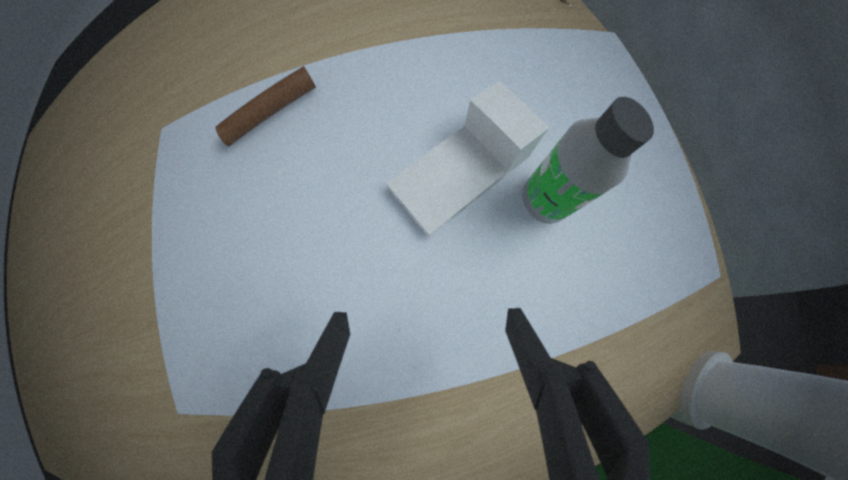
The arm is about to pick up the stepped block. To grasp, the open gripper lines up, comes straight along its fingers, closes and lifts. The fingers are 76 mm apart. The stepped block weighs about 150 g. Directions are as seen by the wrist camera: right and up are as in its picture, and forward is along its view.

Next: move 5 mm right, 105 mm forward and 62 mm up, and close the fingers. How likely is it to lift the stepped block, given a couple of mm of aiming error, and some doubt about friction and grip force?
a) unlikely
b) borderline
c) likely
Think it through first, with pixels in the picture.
Open fingertips: (385, 213) and (479, 211)
Their height above the table: 10 mm
Way in: clear.
The fingers overlap it by 9 mm from their tips.
They meet a corner or a slope.
That's too steep for friction to hold.
Answer: a

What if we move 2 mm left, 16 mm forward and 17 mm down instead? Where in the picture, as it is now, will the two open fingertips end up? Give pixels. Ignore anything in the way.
(352, 345) and (492, 342)

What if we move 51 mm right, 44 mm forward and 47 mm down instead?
(447, 375) and (556, 365)

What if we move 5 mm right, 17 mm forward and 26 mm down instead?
(367, 360) and (504, 356)

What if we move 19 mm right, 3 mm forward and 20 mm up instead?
(388, 283) and (542, 278)
